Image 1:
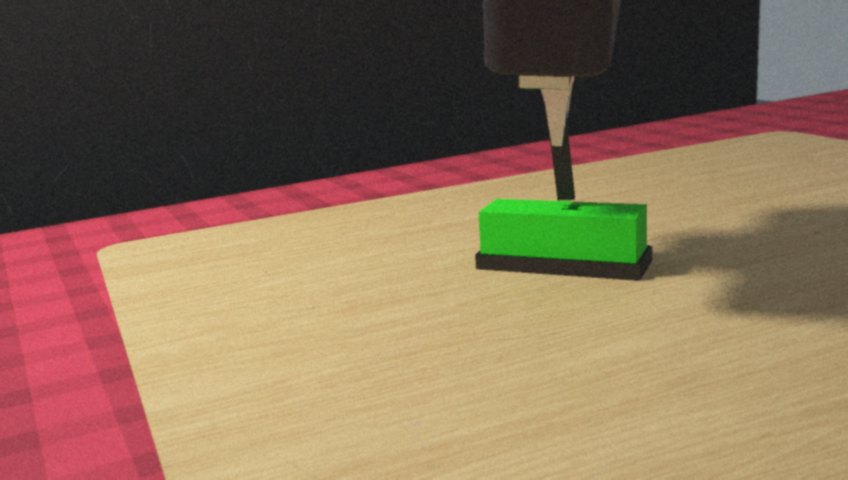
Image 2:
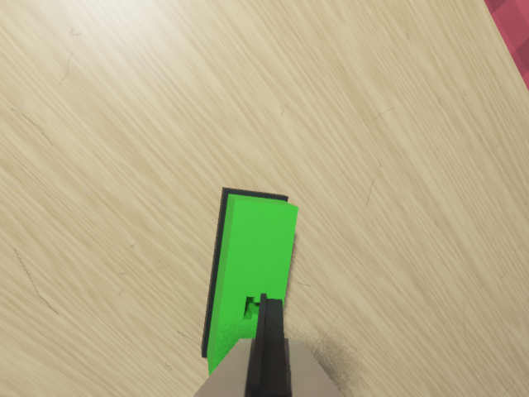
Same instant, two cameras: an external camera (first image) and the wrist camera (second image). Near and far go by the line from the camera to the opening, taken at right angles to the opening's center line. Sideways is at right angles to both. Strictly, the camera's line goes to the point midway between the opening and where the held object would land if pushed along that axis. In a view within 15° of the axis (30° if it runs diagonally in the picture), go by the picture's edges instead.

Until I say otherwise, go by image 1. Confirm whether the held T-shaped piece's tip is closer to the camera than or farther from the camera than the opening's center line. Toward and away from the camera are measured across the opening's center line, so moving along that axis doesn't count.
Farther
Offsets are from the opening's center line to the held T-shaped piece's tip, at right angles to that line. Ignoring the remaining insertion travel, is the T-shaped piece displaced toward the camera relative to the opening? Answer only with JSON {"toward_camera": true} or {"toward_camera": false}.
{"toward_camera": false}
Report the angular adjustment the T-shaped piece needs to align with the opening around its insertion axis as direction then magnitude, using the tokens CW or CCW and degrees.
CW 9
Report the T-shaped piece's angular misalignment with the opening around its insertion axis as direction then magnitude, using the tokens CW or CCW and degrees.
CCW 9
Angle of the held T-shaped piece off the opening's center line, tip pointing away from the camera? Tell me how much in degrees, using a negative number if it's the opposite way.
15
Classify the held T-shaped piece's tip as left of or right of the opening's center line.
Left
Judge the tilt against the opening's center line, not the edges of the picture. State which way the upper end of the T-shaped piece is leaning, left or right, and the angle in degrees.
Left, 4 degrees
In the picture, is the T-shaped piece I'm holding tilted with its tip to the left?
No
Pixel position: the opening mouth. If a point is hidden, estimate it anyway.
(573, 207)
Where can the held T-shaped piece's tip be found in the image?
(567, 196)
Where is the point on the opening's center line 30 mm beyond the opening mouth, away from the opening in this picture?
(571, 148)
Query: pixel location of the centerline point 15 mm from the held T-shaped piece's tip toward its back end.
(564, 170)
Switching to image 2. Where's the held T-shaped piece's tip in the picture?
(271, 303)
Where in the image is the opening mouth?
(256, 308)
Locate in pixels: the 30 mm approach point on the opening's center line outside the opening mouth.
(275, 349)
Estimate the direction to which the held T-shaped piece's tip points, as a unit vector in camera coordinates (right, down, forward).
[0.04, -0.09, 1.00]
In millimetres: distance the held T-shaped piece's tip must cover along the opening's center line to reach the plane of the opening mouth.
4.4 mm
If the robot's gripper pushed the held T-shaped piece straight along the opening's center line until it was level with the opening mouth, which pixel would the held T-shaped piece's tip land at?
(269, 298)
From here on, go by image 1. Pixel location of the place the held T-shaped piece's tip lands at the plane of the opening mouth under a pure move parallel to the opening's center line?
(567, 204)
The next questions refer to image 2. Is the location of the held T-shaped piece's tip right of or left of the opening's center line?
Right
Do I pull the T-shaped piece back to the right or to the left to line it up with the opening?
left
